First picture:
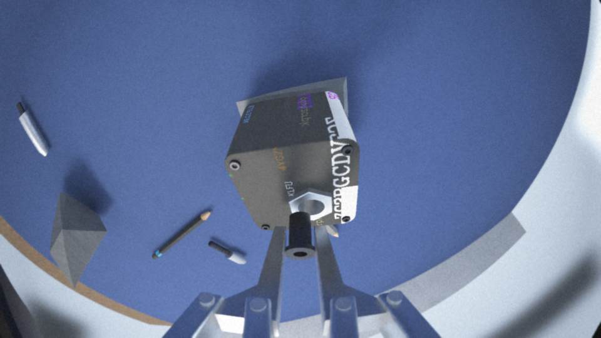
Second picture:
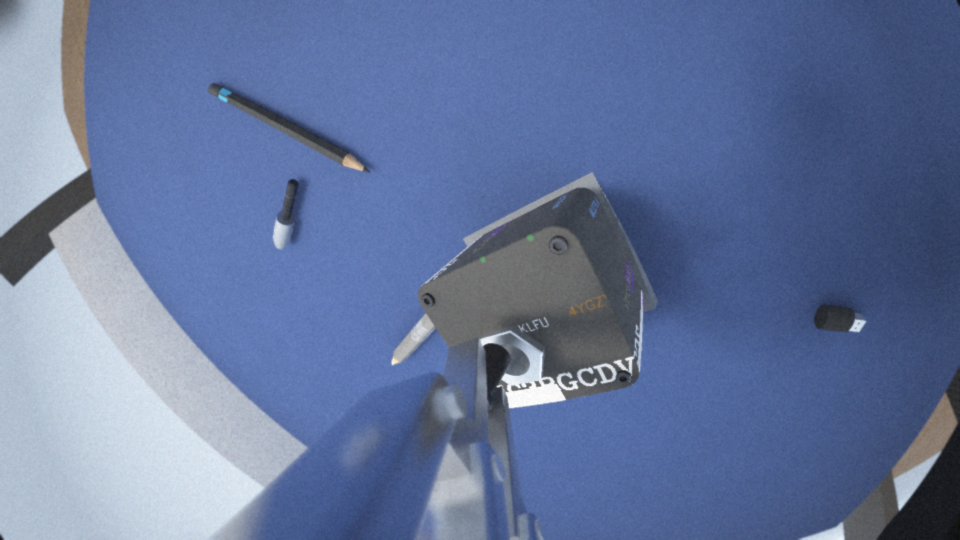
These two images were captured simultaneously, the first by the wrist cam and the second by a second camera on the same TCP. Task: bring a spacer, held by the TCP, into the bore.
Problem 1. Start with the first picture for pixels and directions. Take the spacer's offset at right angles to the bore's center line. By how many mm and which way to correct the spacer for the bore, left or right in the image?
5.8 mm right

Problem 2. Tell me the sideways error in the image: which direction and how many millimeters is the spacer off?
Left, 5.8 mm

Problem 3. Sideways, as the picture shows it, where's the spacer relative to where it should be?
Too far left
